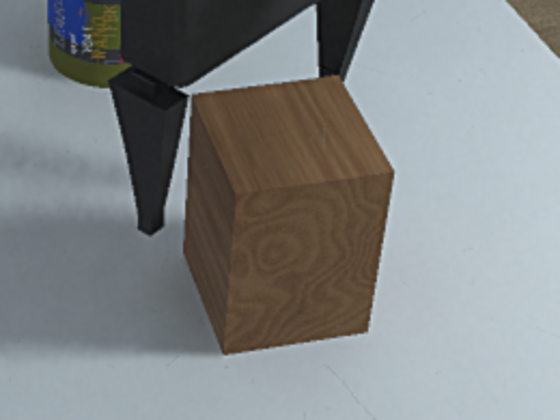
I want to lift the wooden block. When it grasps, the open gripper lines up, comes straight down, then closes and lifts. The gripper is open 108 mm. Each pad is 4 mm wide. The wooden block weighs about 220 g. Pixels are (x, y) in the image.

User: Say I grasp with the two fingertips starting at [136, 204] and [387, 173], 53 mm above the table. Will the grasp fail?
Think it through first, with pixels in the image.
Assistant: Way in: clear.
The fingers overlap it by 34 mm from their tips.
Width at the pads: 63 mm
Once gripped, the pads press on it head-on.
Weight: about 220 g
Center of mass: [281, 215], 7 mm horizontally from the middle of where it's gripped
The pads can hold that.
Answer: No.
